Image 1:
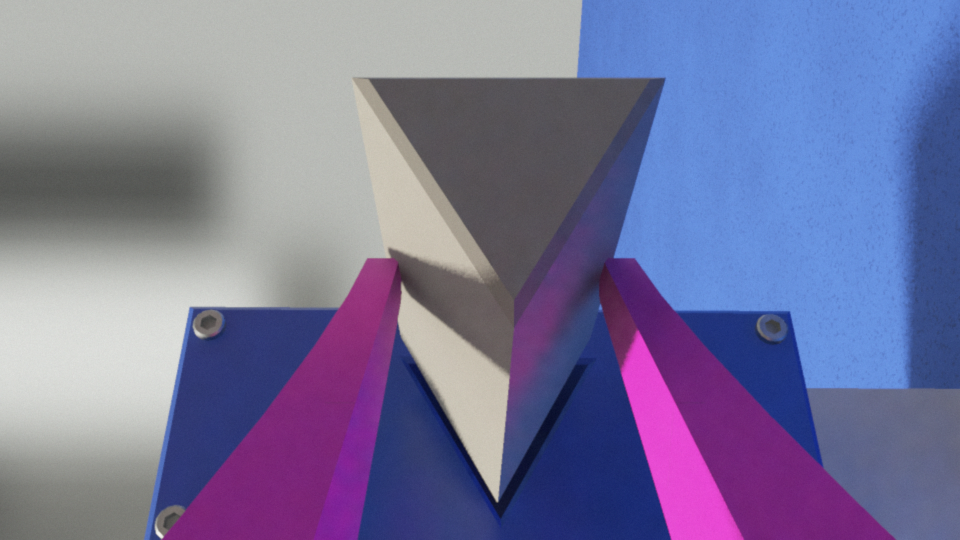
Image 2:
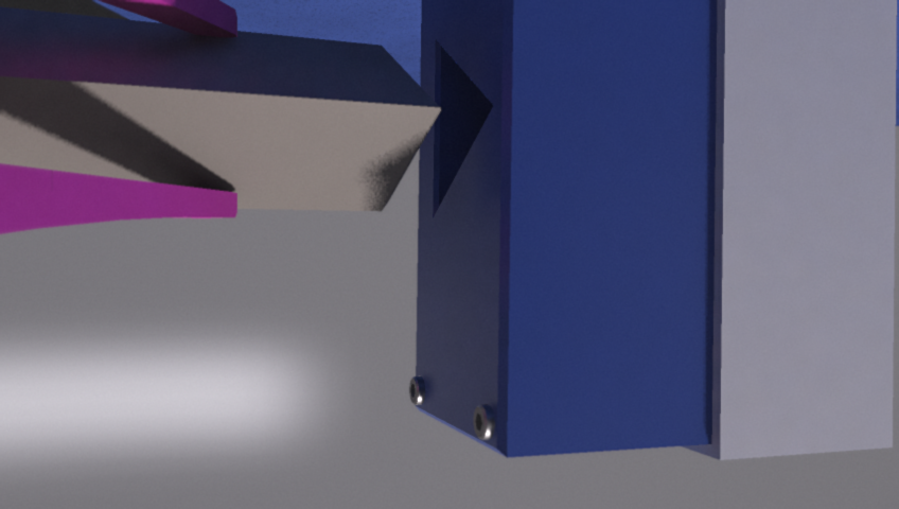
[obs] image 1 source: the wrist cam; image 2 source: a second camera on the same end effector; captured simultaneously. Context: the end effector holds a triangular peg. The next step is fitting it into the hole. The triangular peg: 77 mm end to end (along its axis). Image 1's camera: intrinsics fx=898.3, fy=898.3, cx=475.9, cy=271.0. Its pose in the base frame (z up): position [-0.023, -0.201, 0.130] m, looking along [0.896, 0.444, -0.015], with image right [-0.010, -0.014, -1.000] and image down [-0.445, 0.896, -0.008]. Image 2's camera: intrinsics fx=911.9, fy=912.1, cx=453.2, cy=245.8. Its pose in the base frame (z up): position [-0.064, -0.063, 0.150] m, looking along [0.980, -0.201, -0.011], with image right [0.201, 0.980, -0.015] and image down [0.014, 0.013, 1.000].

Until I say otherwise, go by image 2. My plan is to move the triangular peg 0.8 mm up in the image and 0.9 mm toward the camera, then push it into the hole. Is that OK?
Not yet. That move goes the wrong way. Swing the triangular peg's back end 5.1 degrees away from the camera, pivoting on its tip. Move the triangular peg 0.8 mm up in the image and 0.9 mm away from the camera. Then push it straight in.
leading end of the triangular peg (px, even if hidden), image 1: [496, 391]
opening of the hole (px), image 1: [499, 410]
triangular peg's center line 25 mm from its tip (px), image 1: [499, 338]
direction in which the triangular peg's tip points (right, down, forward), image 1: [0.00, 0.45, 0.89]
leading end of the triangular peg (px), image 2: [404, 122]
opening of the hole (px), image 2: [451, 121]
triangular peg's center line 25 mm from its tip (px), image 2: [282, 114]
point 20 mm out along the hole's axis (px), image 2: [357, 115]
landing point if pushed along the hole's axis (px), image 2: [453, 125]
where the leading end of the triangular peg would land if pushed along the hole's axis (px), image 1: [494, 414]
